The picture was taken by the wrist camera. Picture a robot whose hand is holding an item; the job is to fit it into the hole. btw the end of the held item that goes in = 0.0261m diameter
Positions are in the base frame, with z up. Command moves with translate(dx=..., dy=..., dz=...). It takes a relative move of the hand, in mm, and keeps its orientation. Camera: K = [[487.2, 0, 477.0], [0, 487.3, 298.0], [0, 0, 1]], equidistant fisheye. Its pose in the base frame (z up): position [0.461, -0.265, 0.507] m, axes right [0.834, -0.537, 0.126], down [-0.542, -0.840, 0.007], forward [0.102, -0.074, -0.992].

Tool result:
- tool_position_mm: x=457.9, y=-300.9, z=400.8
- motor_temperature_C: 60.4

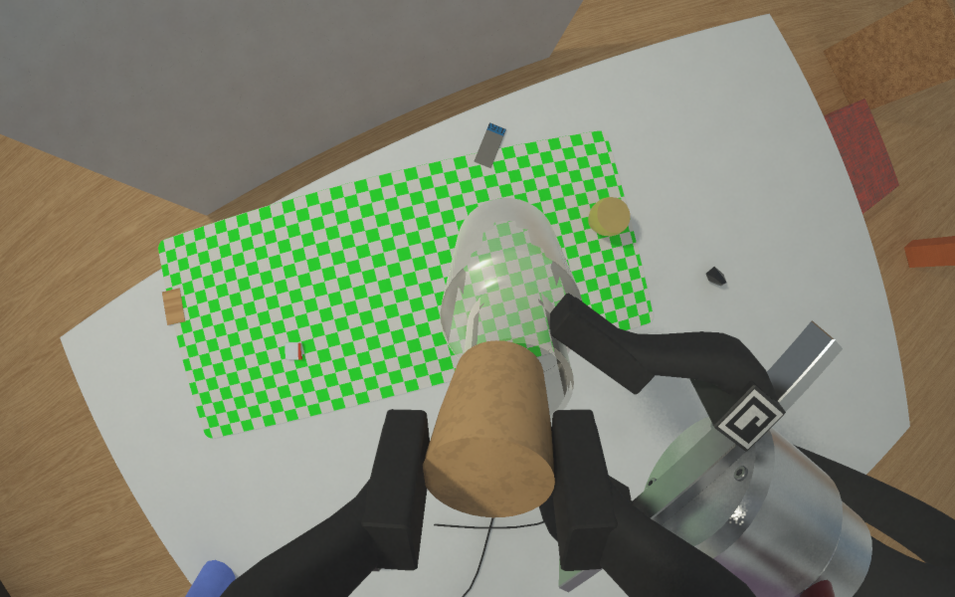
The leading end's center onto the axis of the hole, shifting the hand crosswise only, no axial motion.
translate(dx=1.8, dy=-6.5, dz=-1.2)
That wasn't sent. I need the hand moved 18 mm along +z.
translate(dx=0.0, dy=0.0, dz=18.0)
